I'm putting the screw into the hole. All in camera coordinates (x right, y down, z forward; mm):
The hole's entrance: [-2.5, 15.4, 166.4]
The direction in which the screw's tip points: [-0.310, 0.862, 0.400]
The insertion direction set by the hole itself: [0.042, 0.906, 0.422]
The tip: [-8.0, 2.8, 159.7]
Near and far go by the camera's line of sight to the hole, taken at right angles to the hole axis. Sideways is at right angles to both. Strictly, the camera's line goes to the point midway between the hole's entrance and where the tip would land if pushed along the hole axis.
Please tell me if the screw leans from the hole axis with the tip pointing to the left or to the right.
Left
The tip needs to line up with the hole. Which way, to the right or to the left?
Right
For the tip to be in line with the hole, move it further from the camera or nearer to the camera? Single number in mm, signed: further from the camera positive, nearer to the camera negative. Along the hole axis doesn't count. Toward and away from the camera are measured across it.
0.5
